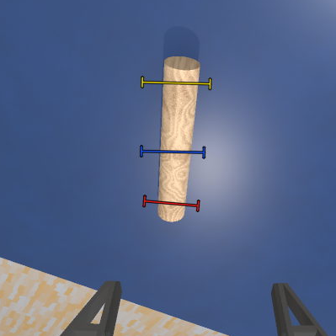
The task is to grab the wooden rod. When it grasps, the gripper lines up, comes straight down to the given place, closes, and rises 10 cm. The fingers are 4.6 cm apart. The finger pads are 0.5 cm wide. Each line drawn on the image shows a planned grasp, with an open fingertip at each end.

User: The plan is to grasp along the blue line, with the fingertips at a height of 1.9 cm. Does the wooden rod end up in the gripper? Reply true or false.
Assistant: false
